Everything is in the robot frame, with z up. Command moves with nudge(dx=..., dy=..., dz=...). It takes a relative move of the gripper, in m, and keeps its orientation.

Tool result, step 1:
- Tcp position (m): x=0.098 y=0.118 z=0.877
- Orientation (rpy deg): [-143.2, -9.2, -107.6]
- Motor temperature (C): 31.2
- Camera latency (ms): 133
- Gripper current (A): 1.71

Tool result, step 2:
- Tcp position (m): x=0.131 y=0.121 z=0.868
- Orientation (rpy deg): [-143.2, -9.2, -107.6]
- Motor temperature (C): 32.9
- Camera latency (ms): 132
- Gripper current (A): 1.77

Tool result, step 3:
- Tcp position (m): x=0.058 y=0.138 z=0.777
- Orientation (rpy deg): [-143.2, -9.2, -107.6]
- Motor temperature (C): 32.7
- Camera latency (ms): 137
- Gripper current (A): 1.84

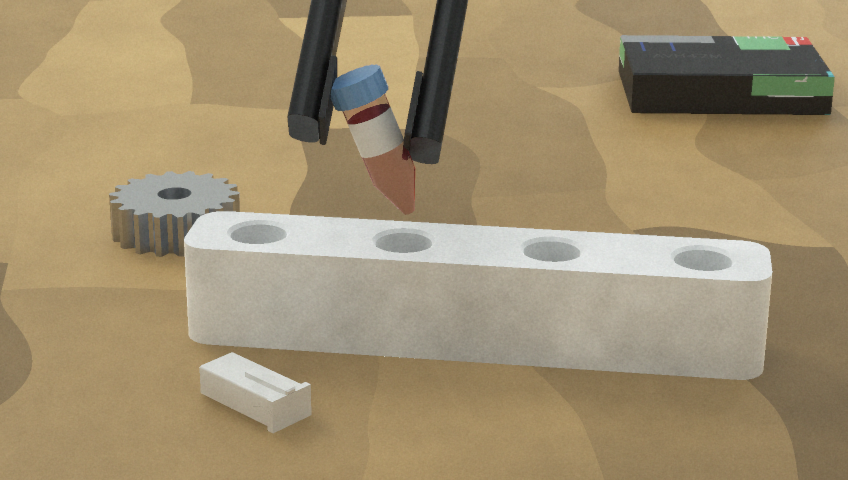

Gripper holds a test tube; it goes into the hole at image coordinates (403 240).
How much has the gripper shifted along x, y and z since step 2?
x=-0.073 y=0.017 z=-0.091
